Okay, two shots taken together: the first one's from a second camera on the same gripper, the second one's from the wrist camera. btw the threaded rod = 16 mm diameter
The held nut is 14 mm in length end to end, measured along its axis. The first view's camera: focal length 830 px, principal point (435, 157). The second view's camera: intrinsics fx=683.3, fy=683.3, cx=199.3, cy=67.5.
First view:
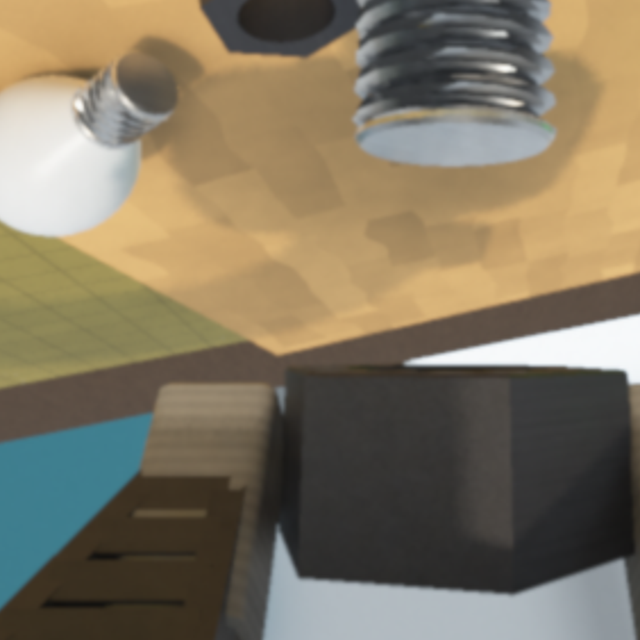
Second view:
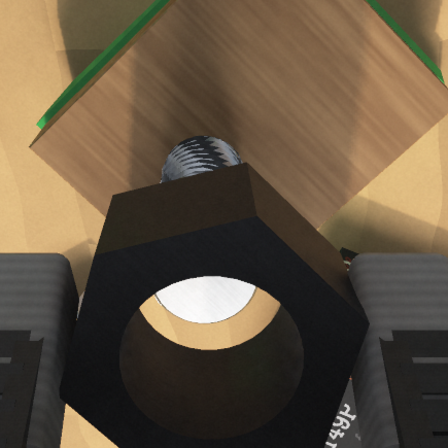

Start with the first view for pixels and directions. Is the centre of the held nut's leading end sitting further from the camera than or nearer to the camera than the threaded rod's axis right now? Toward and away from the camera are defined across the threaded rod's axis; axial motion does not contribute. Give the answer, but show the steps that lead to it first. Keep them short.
The first view: leading end at (448, 367), threaded rod at (454, 146)
The second view: leading end at (209, 282), threaded rod at (204, 276)
Let g be the gap along the axis, d the offset away from the first view's camera, and s the offset to the right in the first view
s ≈ -0.6 mm
In the first view it looks 18.4 mm out along the axis: 0.97 g + 0.23 d = 18.4
In the second view it looks 0.7 mm out along the axis: 0.49 g - 0.87 d = 0.7
Solving: g = 16.9 mm, d = 8.7 mm
Final answer: Further
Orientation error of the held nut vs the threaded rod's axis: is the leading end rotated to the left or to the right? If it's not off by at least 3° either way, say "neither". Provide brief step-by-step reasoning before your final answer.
Leading end at (448, 367)
10 mm back along its center line: (448, 494)
If it were straight, that would be at (448, 494)
The difference has a component of 0.0 px to the left
At about 12.29 px/mm, that's 0.0 / 12.29 = 0.0 mm
Its rear end leans asin(0.0 / 10) = 0° that way
Final answer: neither
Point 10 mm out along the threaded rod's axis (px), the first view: (454, 276)
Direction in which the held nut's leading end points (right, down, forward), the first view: [0.00, -0.98, 0.22]
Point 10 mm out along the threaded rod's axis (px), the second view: (205, 317)
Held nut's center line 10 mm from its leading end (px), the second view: (210, 336)
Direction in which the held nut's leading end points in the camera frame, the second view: [0.00, -0.22, 0.98]
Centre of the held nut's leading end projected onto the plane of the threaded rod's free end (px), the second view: (207, 216)
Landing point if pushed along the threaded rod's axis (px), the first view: (447, 169)
